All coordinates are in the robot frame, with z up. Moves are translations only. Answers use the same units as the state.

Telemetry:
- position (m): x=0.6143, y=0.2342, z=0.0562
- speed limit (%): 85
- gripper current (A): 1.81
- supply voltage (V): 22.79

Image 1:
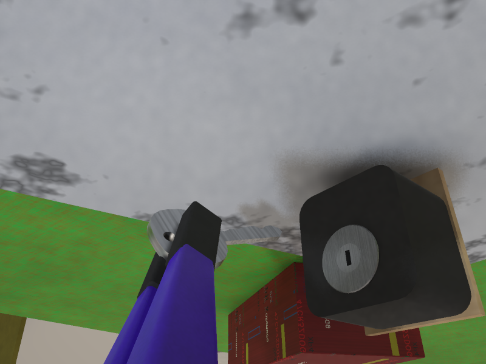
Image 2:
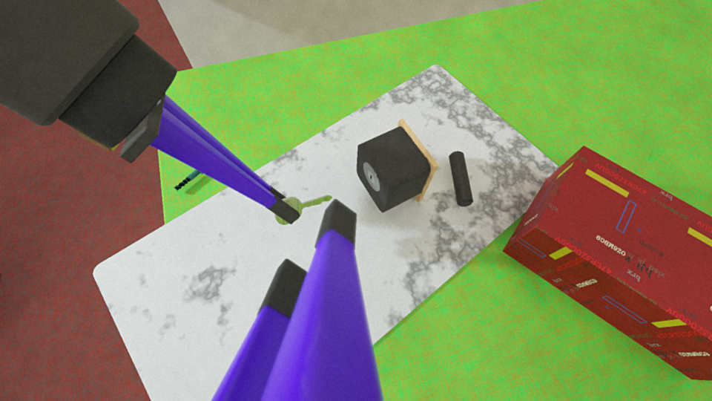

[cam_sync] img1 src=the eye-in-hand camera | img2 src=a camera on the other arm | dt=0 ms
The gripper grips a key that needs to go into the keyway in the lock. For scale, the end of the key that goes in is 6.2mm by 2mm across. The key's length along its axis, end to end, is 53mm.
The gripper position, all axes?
x=0.6143, y=0.2342, z=0.0562
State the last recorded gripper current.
1.81 A
